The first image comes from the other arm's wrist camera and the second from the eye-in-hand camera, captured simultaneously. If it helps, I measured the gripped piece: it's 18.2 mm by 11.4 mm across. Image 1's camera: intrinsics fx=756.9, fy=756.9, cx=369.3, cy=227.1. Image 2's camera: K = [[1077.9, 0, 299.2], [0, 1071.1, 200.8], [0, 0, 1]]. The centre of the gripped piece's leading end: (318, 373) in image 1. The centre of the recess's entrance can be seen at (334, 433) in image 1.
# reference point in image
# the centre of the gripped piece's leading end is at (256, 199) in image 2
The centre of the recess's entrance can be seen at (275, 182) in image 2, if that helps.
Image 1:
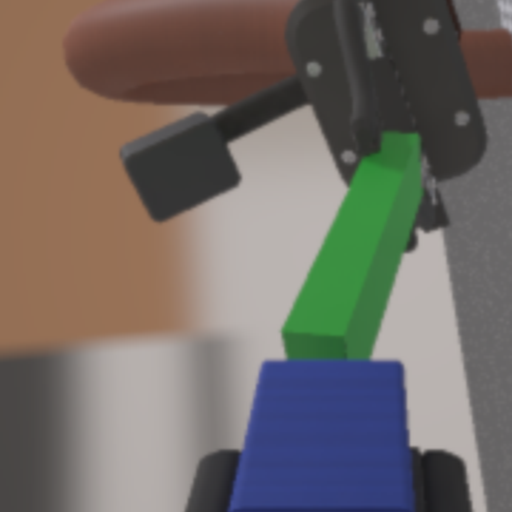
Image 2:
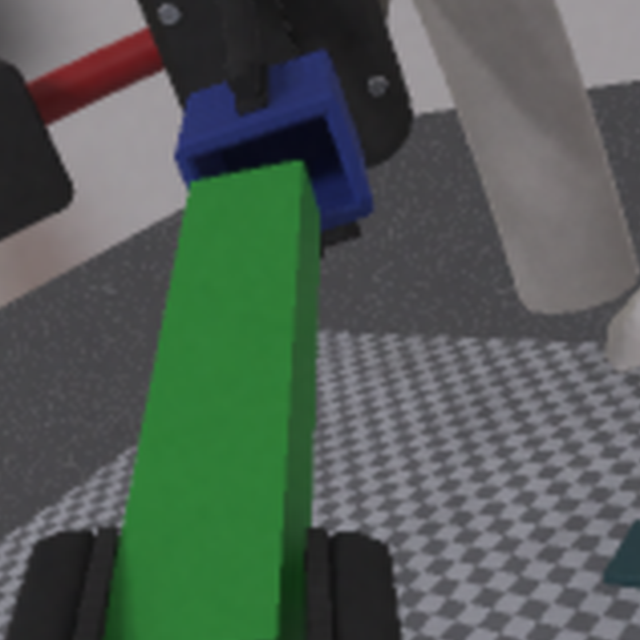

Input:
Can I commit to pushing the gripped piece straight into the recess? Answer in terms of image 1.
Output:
No. Swing the gripped piece's back end 12° left and 9° to the far side, pivoting on its tip. Twist it 4° counterclockwise, as seen from its back end. Shift the gripped piece 0.004 m right. Then push it straight in.
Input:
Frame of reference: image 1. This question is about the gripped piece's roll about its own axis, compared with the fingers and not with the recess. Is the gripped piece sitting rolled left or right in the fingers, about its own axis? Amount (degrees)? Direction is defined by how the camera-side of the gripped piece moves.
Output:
right, 16°
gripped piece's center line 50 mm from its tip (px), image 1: (375, 223)
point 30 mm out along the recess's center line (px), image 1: (340, 331)
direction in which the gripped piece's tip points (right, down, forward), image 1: [-0.21, 0.54, -0.82]
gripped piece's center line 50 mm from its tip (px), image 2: (229, 445)
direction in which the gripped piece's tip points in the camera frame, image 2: [0.03, -0.60, 0.80]
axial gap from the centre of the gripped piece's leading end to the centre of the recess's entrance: 0.013 m
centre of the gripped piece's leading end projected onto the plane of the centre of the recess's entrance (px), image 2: (257, 169)
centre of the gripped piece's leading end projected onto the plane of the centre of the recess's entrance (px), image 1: (313, 423)
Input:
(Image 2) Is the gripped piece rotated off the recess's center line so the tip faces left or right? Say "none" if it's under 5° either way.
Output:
none
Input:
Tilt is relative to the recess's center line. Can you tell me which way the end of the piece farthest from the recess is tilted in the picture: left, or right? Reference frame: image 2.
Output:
Left
